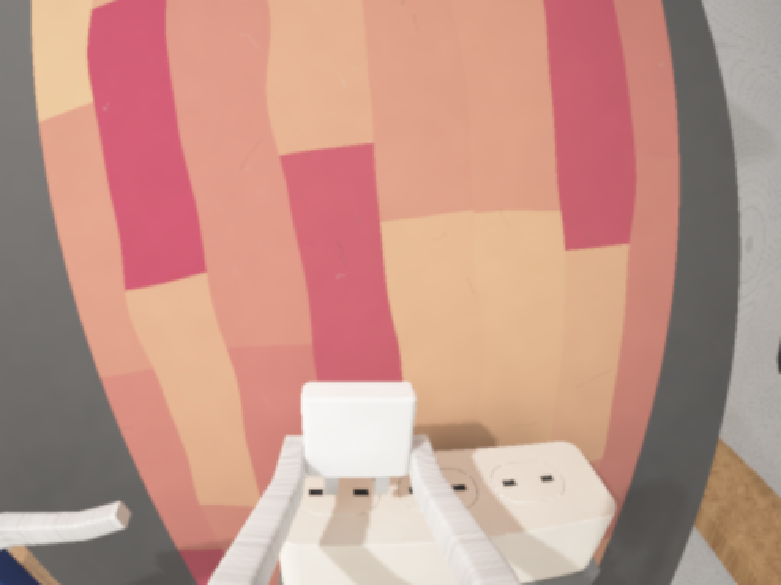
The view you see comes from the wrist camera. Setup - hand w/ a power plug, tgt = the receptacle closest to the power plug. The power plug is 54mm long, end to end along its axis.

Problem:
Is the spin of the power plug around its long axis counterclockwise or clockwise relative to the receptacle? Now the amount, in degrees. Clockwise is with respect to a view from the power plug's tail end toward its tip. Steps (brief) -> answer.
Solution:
Across its tip, its midline runs from [324, 492] to [387, 492]
Matched to the receptacle, that would run from [324, 492] to [387, 492]
So it's rolled about 0°
So: 0°

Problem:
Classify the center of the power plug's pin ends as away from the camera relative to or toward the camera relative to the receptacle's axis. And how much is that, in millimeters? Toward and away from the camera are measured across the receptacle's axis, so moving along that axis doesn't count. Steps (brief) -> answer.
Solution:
Tip at [356, 492], receptacle at [338, 492]
Gap along the axis ≈ 11.9 mm
Pushed straight in, it lands at [355, 510]
Its miss has a component of 18.3 px toward the camera
Scale that way ≈ 1.45 px/mm
Offset = 18.3 / 1.45 = 12.6 mm
So: toward, 12.6 mm

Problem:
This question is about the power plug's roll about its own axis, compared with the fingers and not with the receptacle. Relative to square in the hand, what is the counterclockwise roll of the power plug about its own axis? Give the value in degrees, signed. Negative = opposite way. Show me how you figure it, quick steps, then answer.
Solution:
Across its tip, its midline runs from [324, 492] to [387, 492]
Square in the fingers, that would run from [324, 492] to [387, 492]
So it's rolled about 0°
So: 0
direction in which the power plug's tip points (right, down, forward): [0.00, 0.94, 0.34]
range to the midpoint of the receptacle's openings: 21.7 cm
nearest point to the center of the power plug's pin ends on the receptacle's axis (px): [338, 474]
